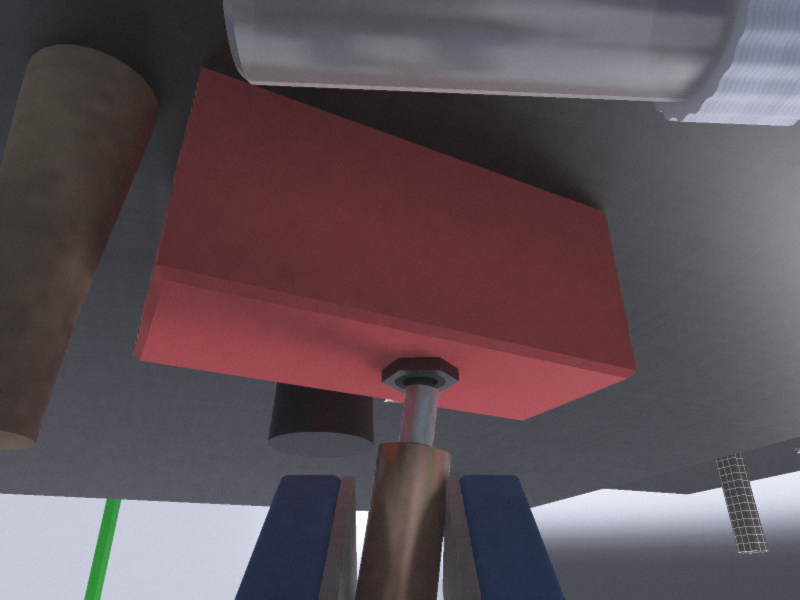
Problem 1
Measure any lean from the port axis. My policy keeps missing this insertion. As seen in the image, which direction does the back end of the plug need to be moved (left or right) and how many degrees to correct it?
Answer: Right, 8 degrees
